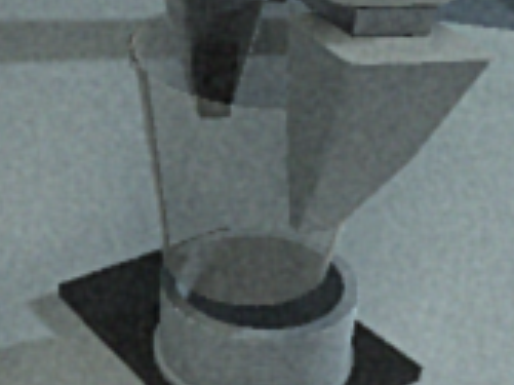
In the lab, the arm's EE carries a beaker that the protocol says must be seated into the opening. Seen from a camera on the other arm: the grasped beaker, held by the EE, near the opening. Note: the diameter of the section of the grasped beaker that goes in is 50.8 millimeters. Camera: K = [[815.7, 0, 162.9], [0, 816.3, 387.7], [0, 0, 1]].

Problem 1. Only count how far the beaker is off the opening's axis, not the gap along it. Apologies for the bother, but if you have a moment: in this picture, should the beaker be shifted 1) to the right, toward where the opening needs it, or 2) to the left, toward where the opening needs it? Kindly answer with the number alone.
1
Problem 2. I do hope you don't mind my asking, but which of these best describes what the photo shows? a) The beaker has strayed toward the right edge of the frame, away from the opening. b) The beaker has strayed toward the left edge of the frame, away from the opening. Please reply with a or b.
b
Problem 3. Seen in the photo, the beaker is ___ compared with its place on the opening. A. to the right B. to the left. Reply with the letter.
B
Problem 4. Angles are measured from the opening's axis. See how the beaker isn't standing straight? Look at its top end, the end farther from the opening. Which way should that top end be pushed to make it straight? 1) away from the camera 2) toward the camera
1
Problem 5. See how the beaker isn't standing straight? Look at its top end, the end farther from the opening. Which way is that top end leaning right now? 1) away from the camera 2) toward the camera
2
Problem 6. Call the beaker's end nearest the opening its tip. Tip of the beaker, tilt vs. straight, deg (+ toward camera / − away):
-2.6°
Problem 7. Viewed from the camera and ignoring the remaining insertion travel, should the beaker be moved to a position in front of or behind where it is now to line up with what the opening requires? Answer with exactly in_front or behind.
behind
